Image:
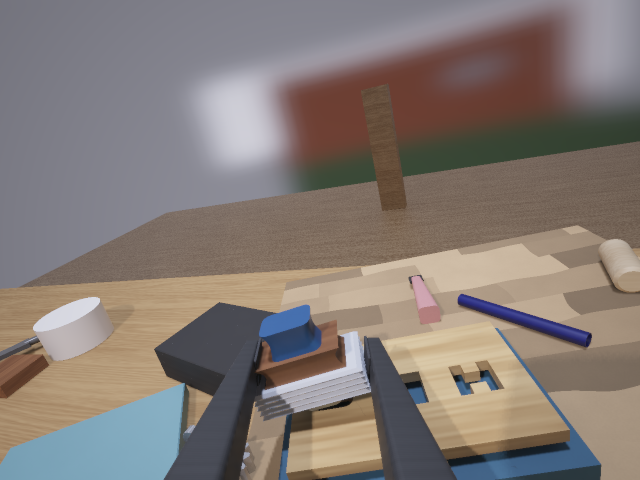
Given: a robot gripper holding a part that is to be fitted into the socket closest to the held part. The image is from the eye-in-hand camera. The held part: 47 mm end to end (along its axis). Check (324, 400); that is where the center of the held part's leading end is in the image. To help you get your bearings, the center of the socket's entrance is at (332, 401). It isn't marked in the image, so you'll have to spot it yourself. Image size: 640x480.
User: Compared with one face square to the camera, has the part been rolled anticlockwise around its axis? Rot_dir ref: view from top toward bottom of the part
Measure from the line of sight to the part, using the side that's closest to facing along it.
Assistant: No

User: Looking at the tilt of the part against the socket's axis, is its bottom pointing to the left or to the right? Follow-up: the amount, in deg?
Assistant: 8 deg right

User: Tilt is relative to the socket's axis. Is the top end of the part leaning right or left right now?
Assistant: Left

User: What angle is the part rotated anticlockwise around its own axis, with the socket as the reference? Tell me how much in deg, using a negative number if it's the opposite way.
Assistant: 0

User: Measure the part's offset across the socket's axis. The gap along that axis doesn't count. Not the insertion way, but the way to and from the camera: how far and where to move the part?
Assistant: 1 mm farther from the camera

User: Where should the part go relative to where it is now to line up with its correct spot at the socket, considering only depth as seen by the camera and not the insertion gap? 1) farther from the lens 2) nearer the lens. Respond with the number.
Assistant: 1

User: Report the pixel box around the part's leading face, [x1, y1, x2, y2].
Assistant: [306, 391, 342, 410]

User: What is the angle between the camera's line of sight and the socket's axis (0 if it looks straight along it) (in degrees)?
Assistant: 47

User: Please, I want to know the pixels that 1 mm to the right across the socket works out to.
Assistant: 2.1

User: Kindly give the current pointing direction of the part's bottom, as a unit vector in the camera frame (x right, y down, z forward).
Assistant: [0.35, 0.86, 0.36]

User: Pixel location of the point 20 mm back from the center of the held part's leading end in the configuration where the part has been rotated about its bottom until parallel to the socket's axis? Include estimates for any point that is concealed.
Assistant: (314, 366)

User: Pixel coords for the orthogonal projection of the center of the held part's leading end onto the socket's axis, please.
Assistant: (331, 396)

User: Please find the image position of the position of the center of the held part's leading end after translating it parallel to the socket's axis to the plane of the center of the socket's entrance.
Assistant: (326, 405)

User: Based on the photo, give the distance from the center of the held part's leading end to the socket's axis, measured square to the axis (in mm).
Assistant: 4
